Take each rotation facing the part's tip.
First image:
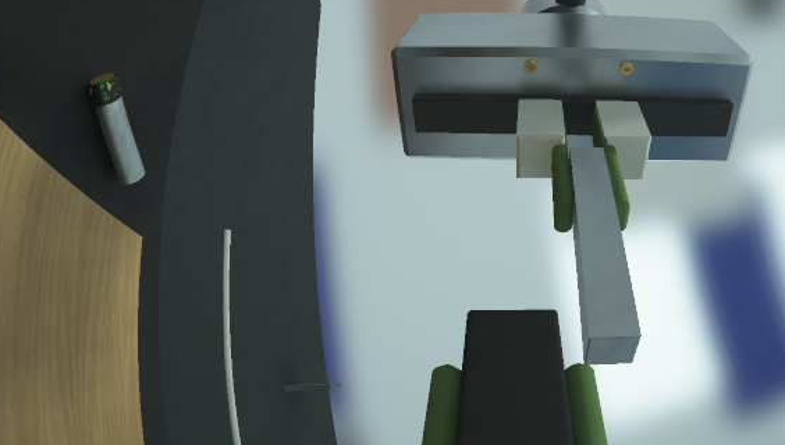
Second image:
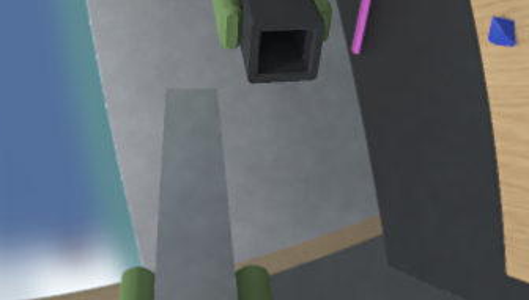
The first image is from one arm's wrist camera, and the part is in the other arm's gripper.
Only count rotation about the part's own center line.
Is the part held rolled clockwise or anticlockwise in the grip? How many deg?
0.0°
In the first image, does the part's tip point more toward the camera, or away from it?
Toward
